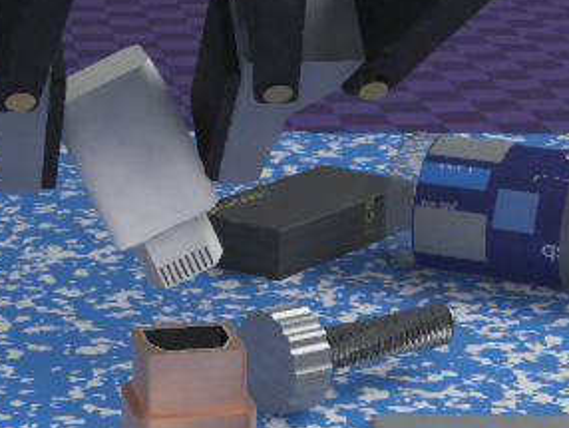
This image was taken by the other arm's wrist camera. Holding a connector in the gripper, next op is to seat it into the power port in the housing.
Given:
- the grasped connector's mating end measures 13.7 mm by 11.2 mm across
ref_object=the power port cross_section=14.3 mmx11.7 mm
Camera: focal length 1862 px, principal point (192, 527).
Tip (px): (186, 267)
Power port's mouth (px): (188, 338)
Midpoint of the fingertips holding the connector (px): (123, 142)
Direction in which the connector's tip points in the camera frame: [0.40, 0.79, 0.46]
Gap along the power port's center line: 1.24 cm
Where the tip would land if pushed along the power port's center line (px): (186, 335)
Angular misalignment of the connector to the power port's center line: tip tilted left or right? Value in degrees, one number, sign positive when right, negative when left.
24
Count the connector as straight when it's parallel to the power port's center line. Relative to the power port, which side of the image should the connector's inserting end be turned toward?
Left
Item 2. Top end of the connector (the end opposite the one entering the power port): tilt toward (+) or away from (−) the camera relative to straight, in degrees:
5°
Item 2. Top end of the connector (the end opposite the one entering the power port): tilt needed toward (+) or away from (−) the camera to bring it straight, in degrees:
-5°
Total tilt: 24°
